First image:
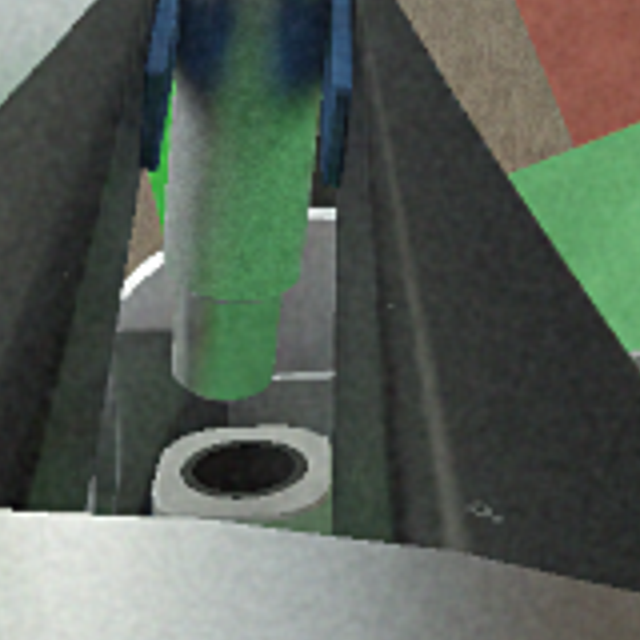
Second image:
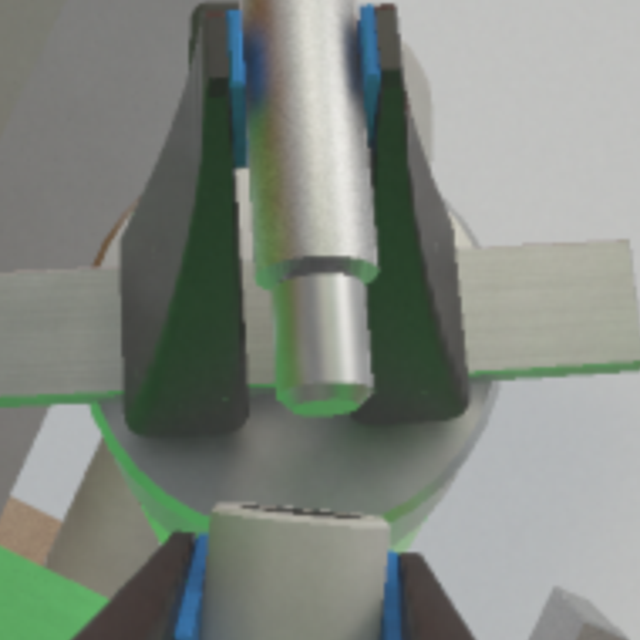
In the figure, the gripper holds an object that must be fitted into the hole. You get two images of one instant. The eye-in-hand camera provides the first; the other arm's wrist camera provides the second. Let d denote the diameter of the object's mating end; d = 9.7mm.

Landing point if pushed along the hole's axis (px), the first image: (229, 475)
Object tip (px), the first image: (221, 379)
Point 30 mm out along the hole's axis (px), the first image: (223, 186)
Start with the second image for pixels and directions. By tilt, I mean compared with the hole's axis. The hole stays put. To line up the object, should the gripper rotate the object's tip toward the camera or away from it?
Rotate the tip 12° away from the camera.
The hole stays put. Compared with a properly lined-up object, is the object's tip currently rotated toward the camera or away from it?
The tip is rotated 12° toward the camera.
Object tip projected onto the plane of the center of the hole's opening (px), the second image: (315, 513)
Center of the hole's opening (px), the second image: (302, 512)
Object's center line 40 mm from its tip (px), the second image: (300, 51)
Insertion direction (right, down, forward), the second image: [-0.09, 0.99, -0.11]
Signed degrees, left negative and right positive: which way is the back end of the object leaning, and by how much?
-9°
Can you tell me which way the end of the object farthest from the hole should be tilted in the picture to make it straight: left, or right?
Right
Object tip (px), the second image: (325, 408)
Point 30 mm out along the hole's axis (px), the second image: (329, 214)
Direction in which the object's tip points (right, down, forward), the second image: [0.06, 0.94, -0.32]
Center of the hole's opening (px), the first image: (244, 468)
